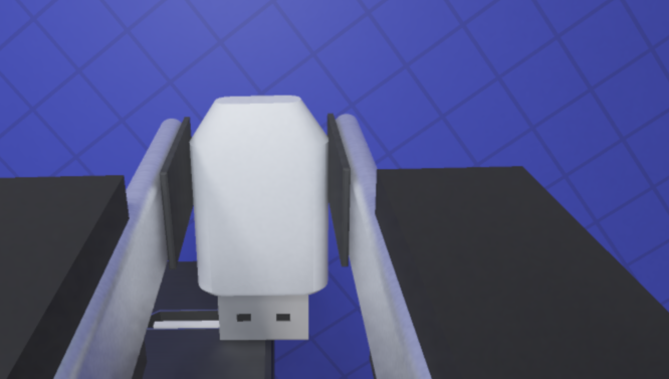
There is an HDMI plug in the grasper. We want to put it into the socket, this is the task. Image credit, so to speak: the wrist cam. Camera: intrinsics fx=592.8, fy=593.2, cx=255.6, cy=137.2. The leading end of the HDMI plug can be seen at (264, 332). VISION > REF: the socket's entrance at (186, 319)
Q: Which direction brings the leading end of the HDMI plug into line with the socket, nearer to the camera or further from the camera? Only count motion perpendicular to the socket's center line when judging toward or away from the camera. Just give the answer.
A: Further
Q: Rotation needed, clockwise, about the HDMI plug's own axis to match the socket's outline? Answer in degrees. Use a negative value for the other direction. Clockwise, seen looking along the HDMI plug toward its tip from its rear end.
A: 0.0
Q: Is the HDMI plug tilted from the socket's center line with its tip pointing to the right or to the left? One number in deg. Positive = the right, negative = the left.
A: -0.3
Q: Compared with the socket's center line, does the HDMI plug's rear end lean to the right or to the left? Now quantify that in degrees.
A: 0.3 degrees right
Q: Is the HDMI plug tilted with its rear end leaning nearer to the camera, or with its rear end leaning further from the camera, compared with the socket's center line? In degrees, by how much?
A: 0.0 degrees
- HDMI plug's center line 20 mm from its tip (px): (261, 219)
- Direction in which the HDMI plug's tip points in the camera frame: [0.03, 0.96, 0.29]
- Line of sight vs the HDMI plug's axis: 54.9 degrees
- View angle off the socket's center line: 56.5 degrees
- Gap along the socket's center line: 0 mm
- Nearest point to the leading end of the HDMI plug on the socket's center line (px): (186, 318)
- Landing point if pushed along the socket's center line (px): (264, 333)
